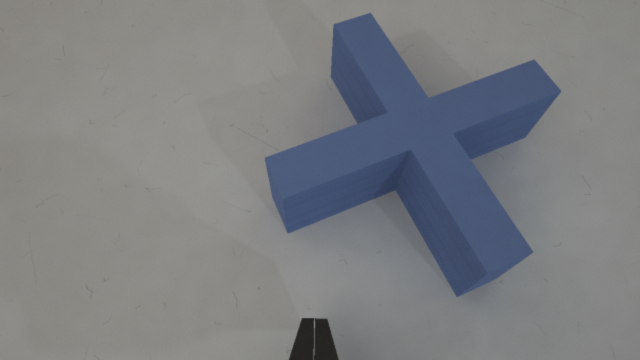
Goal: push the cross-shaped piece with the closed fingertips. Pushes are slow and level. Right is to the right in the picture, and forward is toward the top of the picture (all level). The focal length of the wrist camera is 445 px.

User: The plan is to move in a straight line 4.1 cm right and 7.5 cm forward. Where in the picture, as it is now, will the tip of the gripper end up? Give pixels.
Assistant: [420, 135]

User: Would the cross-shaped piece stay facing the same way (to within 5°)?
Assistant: Yes.

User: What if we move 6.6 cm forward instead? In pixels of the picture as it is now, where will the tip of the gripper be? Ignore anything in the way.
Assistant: [315, 153]

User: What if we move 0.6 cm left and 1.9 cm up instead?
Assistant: [292, 324]

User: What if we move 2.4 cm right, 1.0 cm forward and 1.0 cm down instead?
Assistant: [383, 308]
